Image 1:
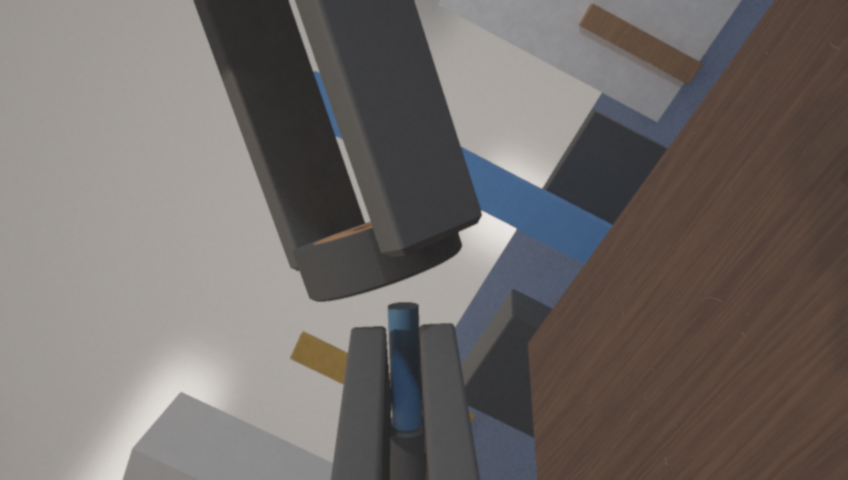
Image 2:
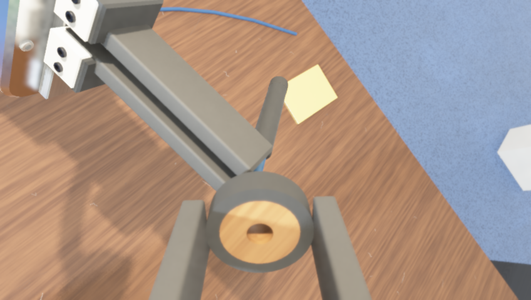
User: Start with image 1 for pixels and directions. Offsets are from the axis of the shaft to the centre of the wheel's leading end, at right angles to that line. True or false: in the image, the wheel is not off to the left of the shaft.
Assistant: False
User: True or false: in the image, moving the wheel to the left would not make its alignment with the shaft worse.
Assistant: False
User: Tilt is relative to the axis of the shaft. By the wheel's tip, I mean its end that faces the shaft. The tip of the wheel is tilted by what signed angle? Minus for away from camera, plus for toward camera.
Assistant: +2°
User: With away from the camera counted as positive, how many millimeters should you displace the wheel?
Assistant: -5.4 mm
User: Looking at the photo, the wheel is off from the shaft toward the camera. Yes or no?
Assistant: No
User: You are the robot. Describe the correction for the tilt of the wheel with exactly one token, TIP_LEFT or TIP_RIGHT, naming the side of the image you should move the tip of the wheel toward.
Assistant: TIP_LEFT
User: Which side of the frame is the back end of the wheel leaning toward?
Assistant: Left
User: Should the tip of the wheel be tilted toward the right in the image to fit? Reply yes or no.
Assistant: no
